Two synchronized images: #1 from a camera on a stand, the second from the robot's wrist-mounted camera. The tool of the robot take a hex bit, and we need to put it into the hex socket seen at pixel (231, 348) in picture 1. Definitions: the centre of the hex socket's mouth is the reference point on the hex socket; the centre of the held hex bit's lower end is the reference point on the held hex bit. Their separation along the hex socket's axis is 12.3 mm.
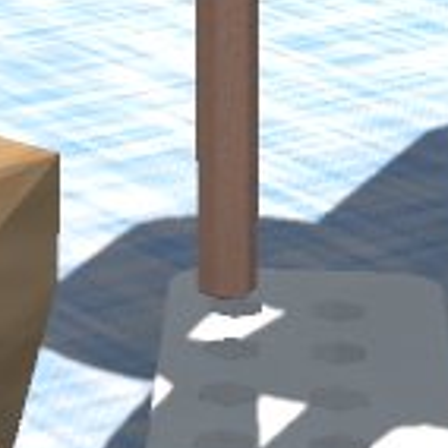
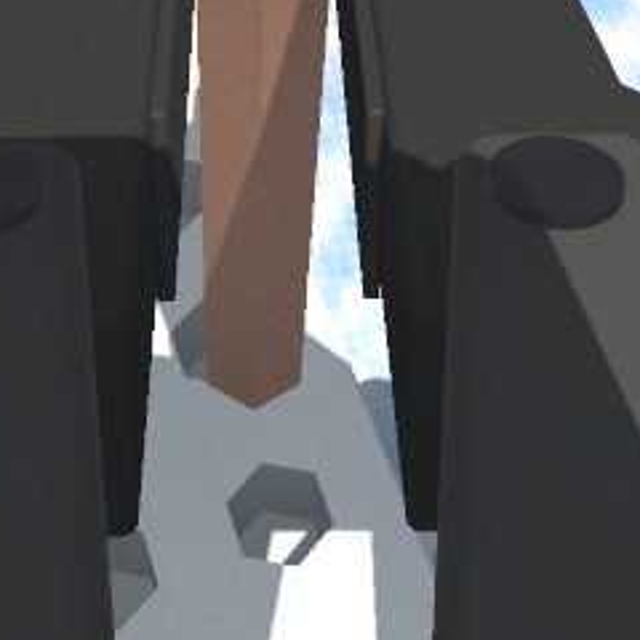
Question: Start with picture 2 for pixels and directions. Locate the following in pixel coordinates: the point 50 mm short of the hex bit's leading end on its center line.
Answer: (261, 6)
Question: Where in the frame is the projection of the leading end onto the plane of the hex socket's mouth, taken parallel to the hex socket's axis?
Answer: (255, 425)
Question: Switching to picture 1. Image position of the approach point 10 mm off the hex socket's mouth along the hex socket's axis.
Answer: (232, 286)
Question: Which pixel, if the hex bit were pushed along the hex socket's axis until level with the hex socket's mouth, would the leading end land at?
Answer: (226, 369)
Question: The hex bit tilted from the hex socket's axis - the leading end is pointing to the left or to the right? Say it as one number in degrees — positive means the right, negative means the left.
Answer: 0
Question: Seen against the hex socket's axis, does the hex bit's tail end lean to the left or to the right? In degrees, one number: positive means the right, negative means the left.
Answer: 0
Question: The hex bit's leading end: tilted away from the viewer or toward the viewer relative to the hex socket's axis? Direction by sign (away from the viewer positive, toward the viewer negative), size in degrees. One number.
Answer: -3
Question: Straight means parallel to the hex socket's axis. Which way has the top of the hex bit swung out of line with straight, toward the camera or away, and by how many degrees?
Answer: Away from the camera, 3°
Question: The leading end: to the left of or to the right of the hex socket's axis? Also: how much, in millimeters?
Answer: left, 0.7 mm
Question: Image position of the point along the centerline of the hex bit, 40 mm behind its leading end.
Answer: (227, 23)
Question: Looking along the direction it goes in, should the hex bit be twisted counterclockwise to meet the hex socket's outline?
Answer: Yes.
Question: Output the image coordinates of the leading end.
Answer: (227, 291)
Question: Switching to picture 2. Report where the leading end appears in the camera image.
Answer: (253, 360)
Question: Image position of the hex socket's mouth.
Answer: (279, 513)
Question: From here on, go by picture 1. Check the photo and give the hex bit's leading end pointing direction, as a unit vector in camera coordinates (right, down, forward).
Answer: [0.04, 0.97, 0.23]
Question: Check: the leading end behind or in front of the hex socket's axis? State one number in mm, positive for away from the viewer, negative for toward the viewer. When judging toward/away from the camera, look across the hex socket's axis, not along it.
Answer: -8.0
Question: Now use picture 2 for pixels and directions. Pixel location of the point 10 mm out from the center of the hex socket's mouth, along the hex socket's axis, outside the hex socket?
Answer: (279, 464)
